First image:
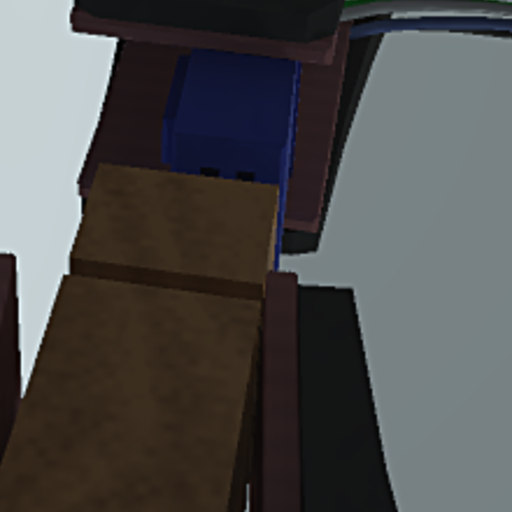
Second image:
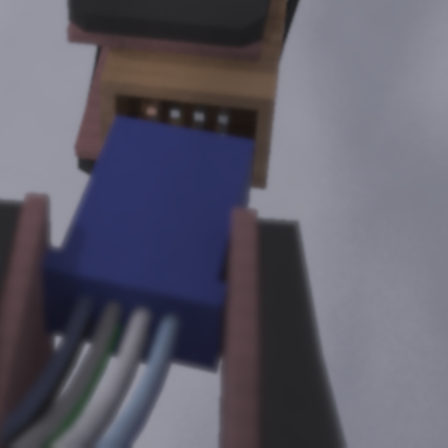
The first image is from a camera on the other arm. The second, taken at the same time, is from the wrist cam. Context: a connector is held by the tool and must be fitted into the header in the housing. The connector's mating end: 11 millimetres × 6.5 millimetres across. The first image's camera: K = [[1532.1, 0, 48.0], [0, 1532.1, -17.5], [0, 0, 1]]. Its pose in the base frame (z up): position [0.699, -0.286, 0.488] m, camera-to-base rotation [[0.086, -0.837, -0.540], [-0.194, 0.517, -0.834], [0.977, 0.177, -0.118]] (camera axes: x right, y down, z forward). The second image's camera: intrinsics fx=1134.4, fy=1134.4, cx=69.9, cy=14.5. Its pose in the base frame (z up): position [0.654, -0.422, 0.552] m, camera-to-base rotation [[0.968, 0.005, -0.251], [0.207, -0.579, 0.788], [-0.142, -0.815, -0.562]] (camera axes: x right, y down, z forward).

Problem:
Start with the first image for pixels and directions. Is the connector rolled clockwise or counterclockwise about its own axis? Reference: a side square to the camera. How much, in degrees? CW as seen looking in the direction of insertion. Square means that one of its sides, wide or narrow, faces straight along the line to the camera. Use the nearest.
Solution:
5.0° clockwise
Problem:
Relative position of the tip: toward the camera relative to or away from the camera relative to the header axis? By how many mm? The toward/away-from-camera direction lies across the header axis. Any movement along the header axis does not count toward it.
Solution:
1 mm toward
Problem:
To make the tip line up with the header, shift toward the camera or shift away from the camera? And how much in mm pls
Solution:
1 mm away
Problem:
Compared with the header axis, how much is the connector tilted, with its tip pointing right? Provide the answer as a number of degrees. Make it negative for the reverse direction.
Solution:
1.2
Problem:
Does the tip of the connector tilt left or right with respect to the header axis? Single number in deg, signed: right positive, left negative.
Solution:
1.2
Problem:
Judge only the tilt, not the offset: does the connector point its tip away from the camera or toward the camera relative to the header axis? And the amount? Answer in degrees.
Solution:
5.5° toward
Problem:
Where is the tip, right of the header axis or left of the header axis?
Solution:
right
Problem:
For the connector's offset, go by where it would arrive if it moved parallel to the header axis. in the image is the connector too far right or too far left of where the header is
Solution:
too far right
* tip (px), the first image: (224, 221)
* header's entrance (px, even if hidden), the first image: (185, 274)
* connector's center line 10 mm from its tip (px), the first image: (239, 131)
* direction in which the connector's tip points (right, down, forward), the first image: [-0.19, 0.43, -0.88]
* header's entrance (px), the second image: (184, 135)
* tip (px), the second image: (183, 156)
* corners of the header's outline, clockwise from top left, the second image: (114, 93), (258, 109), (252, 177), (115, 160)
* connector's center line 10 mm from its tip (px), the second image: (153, 247)
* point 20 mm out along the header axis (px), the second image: (146, 319)
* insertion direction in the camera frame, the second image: [0.21, -0.55, 0.81]
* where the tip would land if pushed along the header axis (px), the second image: (190, 121)
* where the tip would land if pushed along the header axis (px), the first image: (214, 271)
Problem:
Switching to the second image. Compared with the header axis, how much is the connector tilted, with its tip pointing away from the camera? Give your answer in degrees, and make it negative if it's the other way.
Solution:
-2.5
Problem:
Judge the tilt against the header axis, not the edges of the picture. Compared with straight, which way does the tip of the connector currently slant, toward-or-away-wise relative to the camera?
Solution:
Toward the camera
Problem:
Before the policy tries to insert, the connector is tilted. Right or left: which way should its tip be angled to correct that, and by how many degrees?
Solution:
Left, 5.0 degrees
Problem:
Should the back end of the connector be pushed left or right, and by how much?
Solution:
Right, 5.0°
